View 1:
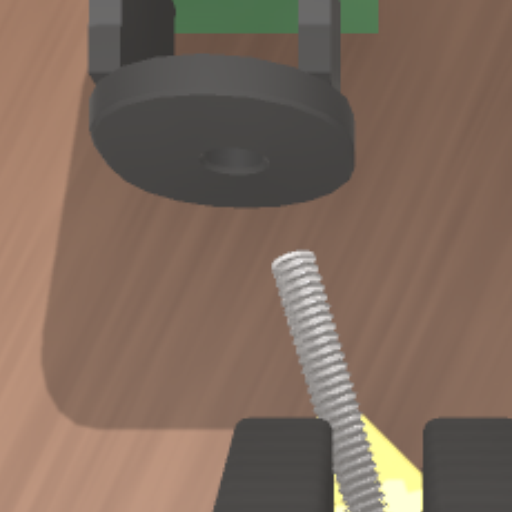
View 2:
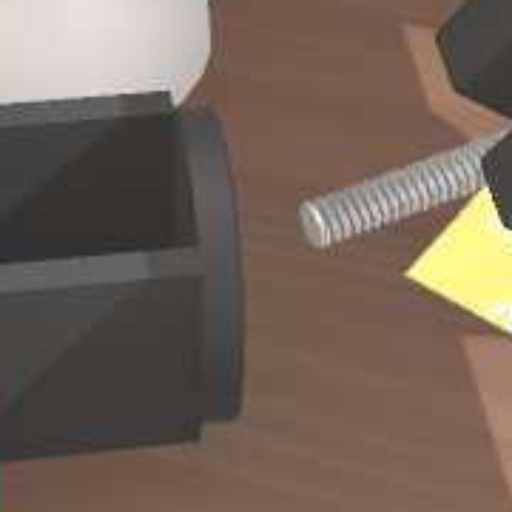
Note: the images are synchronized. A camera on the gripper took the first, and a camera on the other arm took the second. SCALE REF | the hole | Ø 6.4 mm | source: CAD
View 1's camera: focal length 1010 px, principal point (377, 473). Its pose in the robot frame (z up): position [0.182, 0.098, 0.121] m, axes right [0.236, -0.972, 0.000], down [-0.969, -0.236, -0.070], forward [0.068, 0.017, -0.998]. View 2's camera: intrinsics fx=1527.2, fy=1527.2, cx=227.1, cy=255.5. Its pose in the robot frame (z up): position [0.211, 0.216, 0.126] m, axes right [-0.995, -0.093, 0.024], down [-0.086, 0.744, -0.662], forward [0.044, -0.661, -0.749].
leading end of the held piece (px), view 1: (292, 259)
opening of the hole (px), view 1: (234, 161)
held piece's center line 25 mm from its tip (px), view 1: (358, 482)
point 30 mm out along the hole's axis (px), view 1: (231, 446)
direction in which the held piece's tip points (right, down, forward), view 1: [-0.29, -0.95, 0.11]
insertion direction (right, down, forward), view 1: [0.00, -1.00, 0.07]
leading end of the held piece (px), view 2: (310, 226)
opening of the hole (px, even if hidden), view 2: (222, 264)
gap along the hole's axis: 9.7 mm
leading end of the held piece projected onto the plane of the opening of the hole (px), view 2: (213, 235)
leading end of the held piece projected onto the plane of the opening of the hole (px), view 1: (292, 170)
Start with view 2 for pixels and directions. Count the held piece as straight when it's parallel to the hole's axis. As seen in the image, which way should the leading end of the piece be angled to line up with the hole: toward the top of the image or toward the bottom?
top
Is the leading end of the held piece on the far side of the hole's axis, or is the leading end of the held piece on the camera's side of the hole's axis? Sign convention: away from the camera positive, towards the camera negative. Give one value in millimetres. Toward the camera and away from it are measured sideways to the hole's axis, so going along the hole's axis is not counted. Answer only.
5.7
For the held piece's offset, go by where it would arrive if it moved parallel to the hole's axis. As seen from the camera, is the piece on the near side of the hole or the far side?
far
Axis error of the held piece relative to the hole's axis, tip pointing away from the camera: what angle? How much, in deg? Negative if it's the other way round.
-9
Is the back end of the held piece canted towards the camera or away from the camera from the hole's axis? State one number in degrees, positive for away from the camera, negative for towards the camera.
9
